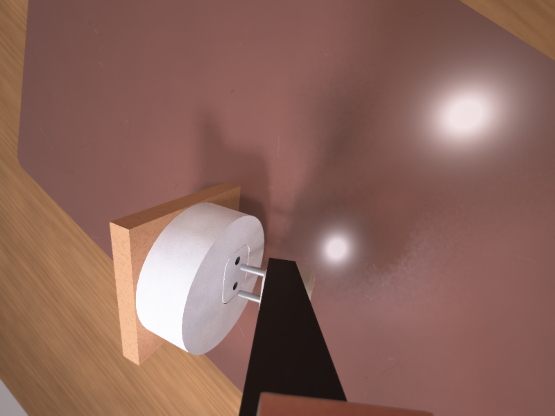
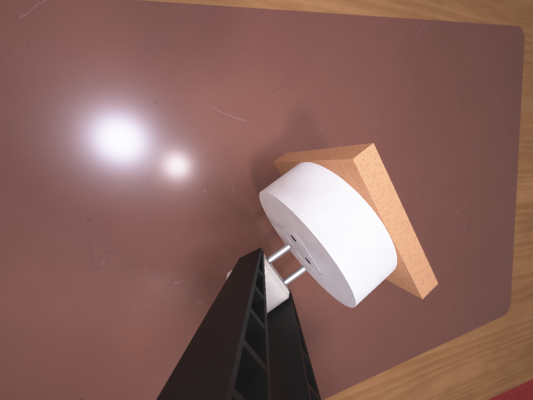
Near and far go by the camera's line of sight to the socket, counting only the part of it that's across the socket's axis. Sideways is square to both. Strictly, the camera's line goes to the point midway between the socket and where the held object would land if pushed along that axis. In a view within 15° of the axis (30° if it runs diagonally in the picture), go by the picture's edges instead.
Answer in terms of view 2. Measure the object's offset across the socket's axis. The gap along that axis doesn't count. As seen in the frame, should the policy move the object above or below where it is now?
Above

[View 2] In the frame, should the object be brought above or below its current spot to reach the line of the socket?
Above

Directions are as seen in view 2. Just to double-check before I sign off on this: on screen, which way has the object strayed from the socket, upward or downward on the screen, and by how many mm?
Downward, 2 mm

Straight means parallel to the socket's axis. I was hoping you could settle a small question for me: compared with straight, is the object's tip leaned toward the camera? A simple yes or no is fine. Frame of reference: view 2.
Yes

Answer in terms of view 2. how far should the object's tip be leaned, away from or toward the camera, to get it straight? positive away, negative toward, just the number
+8°

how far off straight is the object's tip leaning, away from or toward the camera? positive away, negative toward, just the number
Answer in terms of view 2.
-8°

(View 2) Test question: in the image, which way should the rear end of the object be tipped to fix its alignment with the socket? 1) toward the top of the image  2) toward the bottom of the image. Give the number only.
2

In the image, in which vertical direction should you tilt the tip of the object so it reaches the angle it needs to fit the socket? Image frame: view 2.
Up

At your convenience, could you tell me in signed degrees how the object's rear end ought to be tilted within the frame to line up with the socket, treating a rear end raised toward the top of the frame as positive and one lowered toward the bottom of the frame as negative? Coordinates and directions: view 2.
-4°

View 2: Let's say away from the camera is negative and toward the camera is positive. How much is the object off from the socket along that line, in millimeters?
+4 mm

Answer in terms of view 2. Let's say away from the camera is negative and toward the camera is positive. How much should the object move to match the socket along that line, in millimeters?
-4 mm

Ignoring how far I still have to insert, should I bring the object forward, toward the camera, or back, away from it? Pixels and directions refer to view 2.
I should bring it back.
